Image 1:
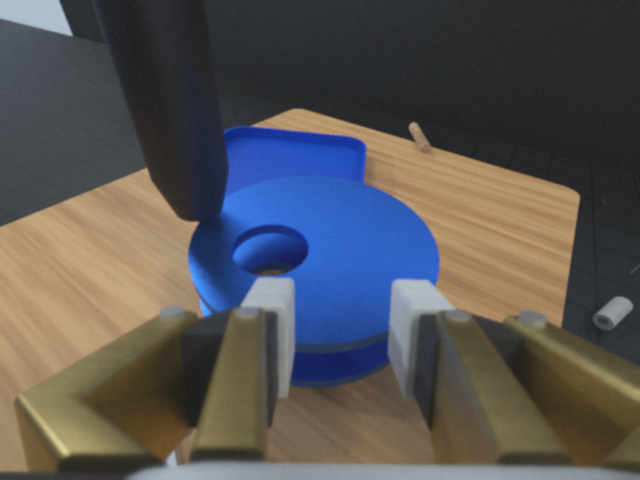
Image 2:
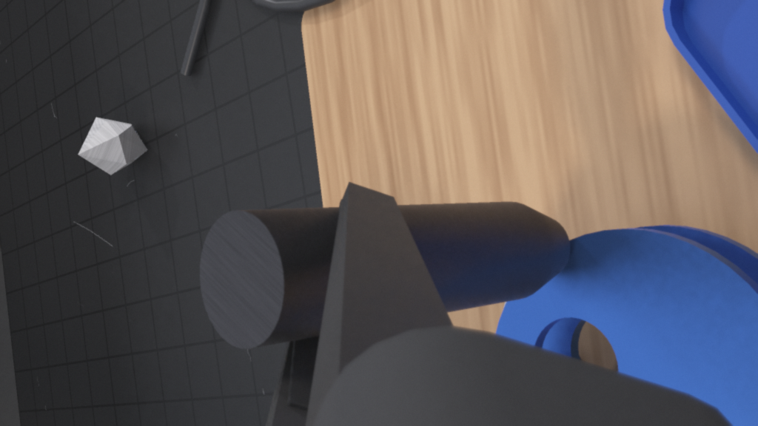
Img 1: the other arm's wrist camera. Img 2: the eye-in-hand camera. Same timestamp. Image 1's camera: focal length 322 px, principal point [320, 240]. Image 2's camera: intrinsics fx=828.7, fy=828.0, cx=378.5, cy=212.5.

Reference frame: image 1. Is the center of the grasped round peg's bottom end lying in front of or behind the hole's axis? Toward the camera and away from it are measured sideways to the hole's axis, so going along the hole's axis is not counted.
behind
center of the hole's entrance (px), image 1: [270, 247]
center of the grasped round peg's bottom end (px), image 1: [199, 208]
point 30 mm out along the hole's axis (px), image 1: [265, 184]
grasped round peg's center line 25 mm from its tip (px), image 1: [187, 157]
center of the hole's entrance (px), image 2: [573, 365]
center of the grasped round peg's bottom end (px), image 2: [543, 247]
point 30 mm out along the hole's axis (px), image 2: [521, 382]
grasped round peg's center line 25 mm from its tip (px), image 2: [498, 251]
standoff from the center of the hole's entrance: 3.9 mm
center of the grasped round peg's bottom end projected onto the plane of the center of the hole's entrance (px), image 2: [549, 246]
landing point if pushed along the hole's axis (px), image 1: [201, 215]
